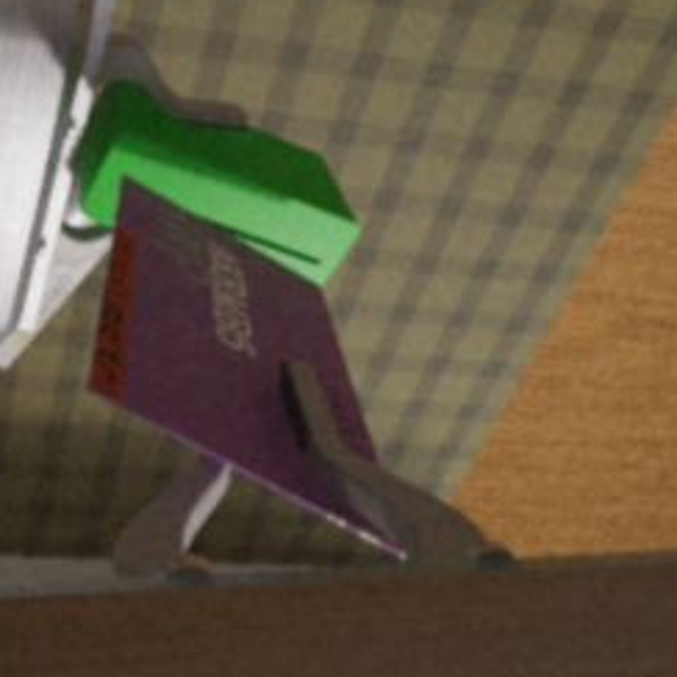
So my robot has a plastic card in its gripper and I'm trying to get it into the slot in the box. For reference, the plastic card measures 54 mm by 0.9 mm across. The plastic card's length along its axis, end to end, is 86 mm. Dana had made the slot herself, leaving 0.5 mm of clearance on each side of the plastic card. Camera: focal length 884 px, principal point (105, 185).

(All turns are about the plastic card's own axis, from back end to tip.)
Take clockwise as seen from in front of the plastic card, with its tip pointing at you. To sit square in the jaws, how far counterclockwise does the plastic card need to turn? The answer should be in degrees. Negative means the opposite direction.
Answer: -31
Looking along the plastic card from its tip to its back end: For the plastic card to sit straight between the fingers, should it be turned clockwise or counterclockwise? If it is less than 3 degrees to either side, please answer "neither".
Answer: Clockwise
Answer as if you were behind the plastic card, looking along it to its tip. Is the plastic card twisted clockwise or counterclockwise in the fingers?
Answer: Clockwise
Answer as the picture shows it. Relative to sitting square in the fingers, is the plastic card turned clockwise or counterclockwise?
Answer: Clockwise
